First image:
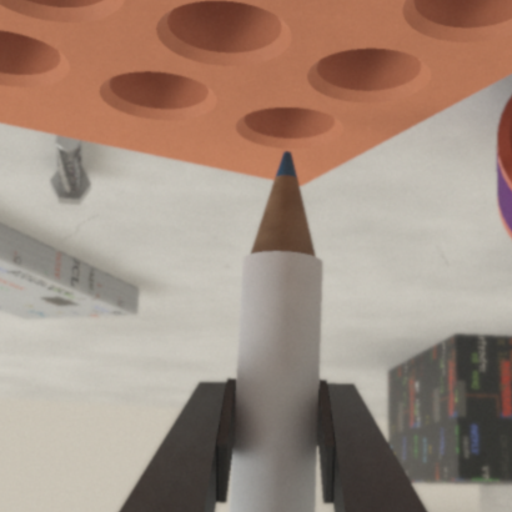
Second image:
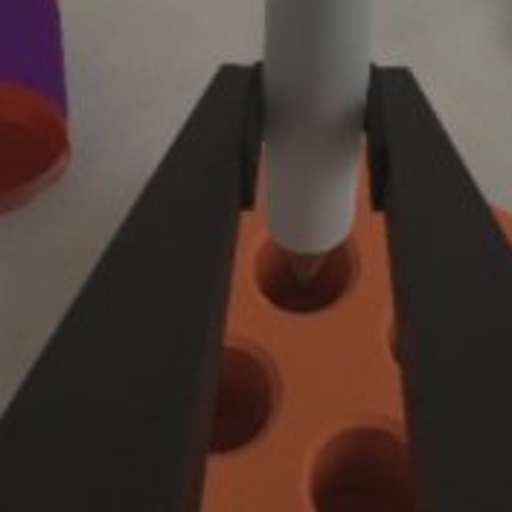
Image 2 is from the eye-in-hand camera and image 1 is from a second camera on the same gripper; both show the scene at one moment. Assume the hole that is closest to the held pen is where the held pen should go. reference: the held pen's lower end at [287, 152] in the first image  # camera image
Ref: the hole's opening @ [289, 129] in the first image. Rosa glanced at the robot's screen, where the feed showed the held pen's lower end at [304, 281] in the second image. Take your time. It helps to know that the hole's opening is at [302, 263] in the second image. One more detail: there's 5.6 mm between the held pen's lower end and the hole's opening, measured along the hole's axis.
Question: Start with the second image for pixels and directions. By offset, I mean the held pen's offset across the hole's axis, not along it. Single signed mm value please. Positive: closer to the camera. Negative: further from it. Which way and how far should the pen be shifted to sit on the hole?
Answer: -6
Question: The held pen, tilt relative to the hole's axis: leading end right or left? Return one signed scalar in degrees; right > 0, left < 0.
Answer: -1
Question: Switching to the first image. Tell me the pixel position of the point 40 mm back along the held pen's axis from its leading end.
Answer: [273, 475]
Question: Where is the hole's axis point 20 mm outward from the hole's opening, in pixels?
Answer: [286, 272]
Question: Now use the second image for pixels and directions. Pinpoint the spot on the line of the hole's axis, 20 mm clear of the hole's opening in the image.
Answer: [305, 169]
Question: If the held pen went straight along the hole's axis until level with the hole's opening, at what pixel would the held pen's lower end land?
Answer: [303, 305]
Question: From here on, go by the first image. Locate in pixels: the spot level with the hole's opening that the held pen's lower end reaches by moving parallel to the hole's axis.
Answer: [288, 112]
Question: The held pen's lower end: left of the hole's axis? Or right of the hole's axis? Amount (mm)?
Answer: 0 mm
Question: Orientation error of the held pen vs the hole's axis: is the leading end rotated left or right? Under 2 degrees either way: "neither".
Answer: neither
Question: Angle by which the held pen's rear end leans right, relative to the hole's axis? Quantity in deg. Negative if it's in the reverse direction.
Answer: -1
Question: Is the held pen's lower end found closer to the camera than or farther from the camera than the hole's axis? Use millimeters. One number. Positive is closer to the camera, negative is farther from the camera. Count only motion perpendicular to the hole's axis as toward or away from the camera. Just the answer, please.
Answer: 6
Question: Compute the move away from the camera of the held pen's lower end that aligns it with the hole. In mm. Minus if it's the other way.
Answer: 6
